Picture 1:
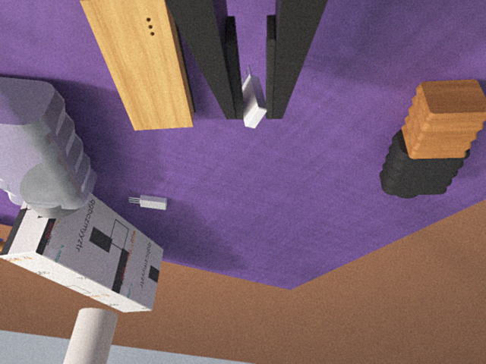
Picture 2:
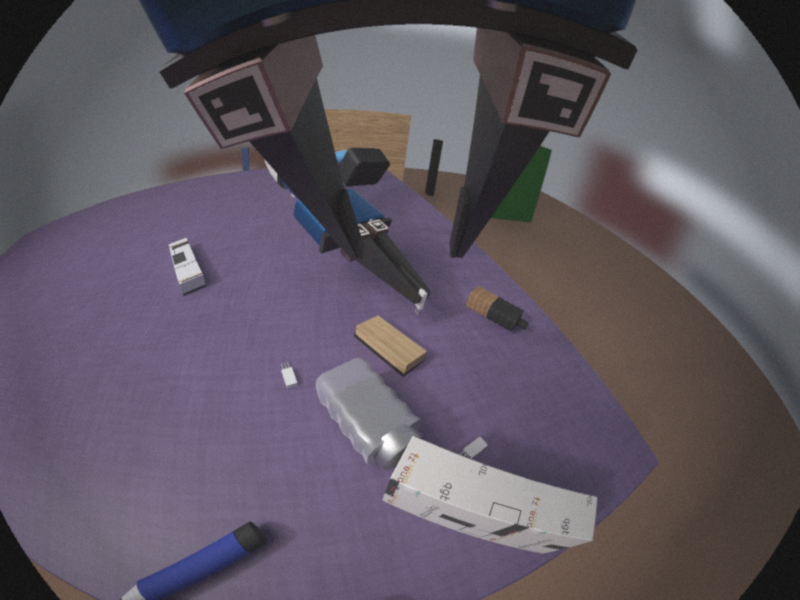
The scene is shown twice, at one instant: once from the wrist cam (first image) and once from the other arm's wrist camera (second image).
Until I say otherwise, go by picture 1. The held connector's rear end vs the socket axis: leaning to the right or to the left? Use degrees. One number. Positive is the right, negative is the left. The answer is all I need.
6
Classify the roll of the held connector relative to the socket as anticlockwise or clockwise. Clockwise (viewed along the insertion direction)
clockwise
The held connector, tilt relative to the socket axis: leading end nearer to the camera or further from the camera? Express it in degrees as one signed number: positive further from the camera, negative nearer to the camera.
1
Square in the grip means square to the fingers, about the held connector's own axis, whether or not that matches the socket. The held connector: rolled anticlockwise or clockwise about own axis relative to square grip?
clockwise
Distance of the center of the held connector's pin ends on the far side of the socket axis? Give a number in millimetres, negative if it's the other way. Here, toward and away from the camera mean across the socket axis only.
8.6
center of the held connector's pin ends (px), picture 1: [245, 71]
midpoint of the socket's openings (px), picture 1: [150, 27]
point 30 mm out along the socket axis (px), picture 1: [140, 88]
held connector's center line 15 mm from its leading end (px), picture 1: [252, 100]
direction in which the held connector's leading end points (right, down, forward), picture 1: [-0.15, -0.81, 0.56]
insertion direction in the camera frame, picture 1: [-0.05, -0.83, 0.56]
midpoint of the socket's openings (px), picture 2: [380, 323]
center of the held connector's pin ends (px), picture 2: [416, 313]
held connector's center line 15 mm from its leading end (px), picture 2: [420, 299]
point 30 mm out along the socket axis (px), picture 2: [386, 295]
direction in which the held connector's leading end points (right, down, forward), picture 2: [-0.25, 0.84, 0.48]
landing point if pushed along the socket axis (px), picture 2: [414, 320]
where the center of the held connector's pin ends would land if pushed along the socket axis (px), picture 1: [244, 57]
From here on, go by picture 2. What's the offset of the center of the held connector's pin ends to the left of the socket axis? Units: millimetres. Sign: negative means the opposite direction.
-29.2
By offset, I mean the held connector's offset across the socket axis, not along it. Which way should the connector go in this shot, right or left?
It should go left.
